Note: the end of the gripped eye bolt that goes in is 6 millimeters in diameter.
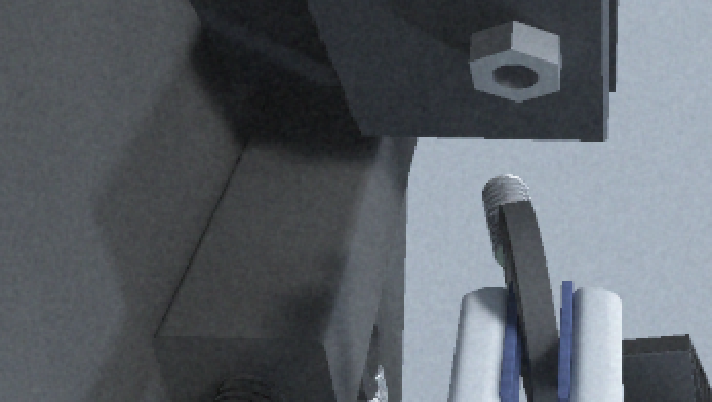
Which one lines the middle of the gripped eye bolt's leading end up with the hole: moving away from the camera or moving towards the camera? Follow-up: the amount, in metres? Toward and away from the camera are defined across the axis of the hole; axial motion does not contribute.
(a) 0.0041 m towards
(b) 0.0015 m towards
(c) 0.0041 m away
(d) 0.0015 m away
c

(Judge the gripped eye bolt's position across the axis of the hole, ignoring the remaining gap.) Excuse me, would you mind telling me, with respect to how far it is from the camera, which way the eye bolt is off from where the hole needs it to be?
Too near the camera

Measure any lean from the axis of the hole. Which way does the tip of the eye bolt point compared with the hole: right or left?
Left

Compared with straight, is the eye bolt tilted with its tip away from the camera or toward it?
It's tilted with its tip away from the camera.
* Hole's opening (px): x=515, y=76
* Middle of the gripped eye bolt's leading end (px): x=504, y=190
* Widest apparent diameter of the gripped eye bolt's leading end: 46 px
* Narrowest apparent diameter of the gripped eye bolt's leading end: 32 px
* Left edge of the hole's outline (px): x=491, y=74
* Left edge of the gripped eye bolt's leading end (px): x=481, y=192
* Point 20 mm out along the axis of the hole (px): x=506, y=210
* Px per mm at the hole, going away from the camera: 3.9
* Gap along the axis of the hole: 0.0192 m
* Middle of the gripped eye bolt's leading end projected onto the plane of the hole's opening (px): x=513, y=60
